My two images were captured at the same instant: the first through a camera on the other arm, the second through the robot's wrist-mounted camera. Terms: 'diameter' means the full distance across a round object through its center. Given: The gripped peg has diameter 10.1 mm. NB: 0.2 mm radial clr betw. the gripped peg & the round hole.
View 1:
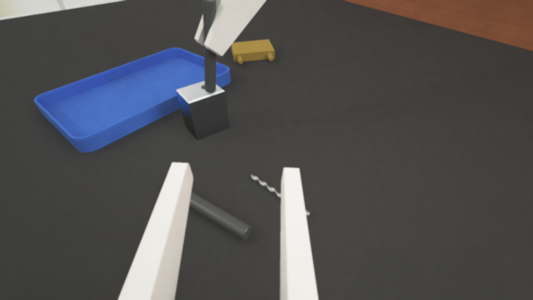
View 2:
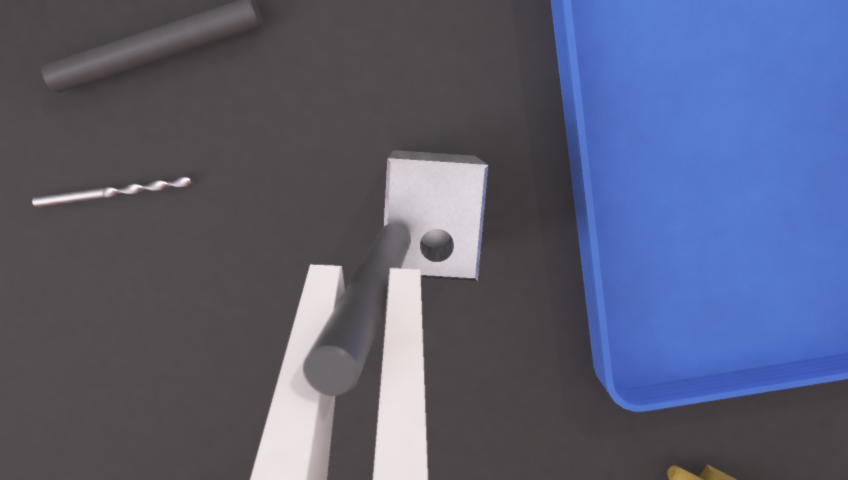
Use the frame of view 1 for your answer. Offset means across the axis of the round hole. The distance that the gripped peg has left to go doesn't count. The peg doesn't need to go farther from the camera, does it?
Yes, it does.
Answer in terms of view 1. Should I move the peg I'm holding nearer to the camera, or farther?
I should move it farther.
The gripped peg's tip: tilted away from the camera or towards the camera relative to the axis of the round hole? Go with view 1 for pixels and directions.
away
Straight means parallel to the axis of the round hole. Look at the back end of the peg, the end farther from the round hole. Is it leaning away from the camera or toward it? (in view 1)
Toward it
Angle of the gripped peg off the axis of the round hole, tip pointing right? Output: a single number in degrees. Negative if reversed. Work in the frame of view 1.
-8
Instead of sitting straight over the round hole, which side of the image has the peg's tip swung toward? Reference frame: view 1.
Left
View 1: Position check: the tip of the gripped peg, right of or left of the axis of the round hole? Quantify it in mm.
right, 3.0 mm
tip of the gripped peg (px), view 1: [210, 90]
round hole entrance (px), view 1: [206, 86]
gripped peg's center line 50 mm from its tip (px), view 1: [209, 35]
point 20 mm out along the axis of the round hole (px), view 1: [202, 66]
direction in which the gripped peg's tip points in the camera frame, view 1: [-0.12, 0.74, 0.66]
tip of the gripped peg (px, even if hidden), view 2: [394, 238]
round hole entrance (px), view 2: [436, 245]
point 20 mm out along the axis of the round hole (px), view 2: [439, 261]
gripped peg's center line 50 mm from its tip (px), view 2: [361, 308]
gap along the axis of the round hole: 2.3 mm
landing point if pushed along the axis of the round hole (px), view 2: [395, 236]
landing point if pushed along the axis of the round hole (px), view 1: [210, 92]
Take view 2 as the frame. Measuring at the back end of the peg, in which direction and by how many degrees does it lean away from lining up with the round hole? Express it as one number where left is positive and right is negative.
+6°
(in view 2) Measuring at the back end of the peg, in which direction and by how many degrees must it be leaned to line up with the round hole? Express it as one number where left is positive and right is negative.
-6°
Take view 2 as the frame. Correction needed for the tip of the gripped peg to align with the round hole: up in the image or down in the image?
down
